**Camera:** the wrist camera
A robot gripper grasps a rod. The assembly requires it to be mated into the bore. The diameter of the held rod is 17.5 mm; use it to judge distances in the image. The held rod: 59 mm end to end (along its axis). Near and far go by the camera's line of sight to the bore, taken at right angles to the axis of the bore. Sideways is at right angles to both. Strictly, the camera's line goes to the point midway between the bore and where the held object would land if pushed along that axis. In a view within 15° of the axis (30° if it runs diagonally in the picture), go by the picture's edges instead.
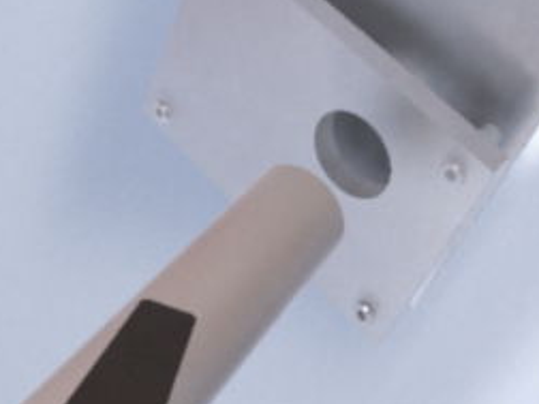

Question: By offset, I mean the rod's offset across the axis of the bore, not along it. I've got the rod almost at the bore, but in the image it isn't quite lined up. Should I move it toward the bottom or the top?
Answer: top
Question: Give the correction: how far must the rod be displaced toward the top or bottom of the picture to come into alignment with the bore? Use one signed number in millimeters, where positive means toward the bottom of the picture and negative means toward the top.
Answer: -2 mm
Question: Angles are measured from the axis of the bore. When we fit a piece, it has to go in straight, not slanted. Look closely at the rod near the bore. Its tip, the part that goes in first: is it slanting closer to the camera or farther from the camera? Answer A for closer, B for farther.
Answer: B
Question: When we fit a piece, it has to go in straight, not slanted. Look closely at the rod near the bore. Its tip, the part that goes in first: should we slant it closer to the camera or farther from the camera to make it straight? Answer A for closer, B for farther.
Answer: A
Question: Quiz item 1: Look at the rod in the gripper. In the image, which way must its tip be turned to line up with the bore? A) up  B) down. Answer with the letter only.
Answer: B
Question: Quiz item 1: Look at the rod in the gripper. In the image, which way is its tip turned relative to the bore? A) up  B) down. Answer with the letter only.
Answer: A
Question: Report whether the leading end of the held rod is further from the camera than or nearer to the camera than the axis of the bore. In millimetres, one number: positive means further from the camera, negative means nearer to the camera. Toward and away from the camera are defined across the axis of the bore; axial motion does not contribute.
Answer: -1
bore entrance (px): (351, 154)
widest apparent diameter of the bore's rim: 97 px
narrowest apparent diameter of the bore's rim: 66 px
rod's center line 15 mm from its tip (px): (245, 268)
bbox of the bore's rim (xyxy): [314, 110, 391, 199]
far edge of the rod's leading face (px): (270, 233)
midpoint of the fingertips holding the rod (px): (149, 368)
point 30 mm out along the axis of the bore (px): (236, 245)
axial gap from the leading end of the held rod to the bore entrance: 17 mm
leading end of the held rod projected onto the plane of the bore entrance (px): (359, 161)
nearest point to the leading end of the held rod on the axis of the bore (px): (290, 203)
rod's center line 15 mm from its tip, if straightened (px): (234, 262)
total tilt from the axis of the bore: 8°
